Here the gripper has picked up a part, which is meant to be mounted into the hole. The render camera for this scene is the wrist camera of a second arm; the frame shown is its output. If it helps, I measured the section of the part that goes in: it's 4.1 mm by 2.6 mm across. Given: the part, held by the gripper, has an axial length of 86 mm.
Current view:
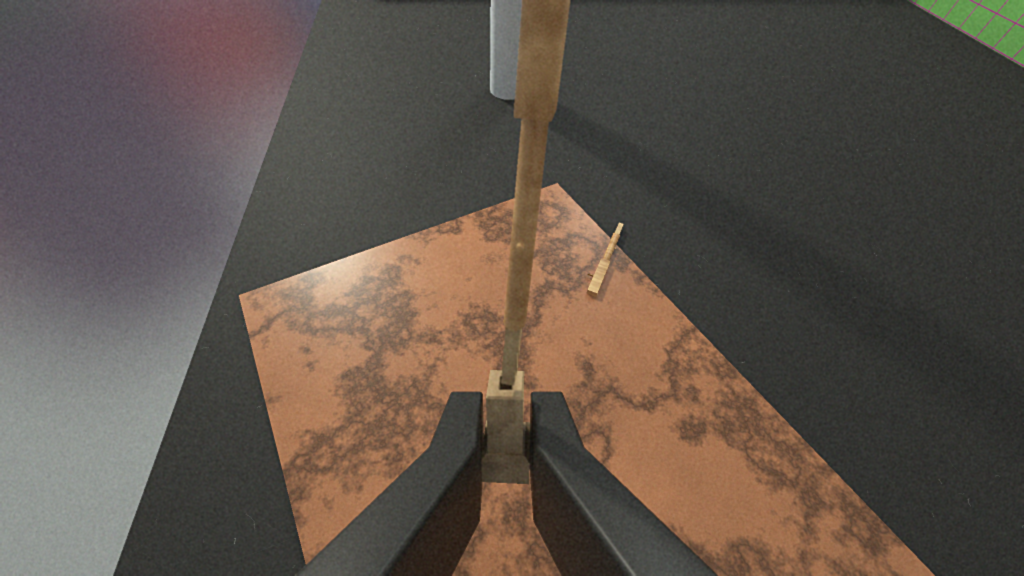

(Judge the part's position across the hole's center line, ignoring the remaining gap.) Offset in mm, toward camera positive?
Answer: 2.2 mm
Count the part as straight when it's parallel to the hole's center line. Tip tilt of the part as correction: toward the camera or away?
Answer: As correction, the tip should be tilted 6.8° toward the camera.
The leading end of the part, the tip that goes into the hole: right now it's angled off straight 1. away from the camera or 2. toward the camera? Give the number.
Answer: 1
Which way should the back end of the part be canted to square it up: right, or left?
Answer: It should be canted left.
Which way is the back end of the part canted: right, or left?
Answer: It's canted right.
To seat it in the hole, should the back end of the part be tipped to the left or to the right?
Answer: left
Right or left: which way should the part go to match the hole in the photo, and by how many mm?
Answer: Left, 0.7 mm
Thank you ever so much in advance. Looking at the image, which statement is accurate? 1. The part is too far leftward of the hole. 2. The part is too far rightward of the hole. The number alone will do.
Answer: 2
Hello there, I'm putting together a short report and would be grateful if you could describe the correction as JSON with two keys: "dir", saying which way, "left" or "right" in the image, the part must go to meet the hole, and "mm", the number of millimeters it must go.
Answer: {"dir": "left", "mm": 0.7}
